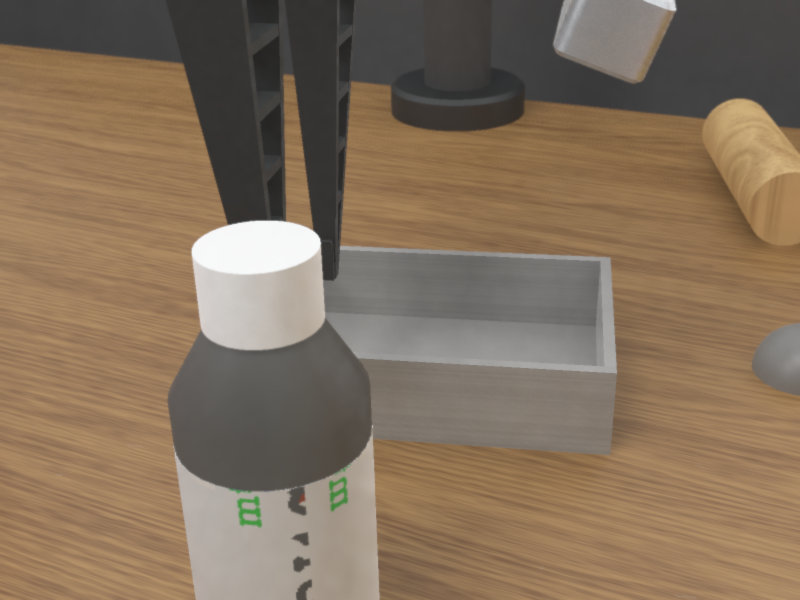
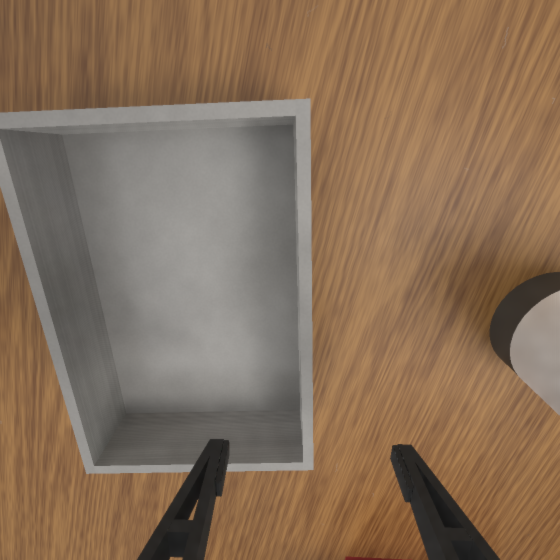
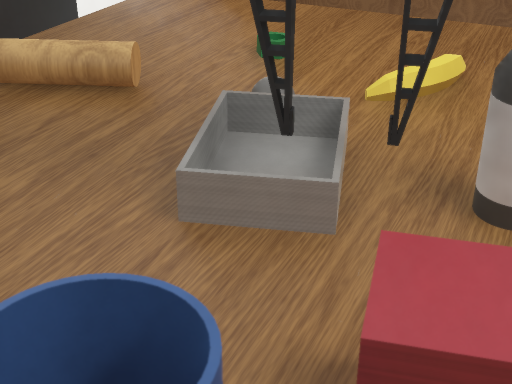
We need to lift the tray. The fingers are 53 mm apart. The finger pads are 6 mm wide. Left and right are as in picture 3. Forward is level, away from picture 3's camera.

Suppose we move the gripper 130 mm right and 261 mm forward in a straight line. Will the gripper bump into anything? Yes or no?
No
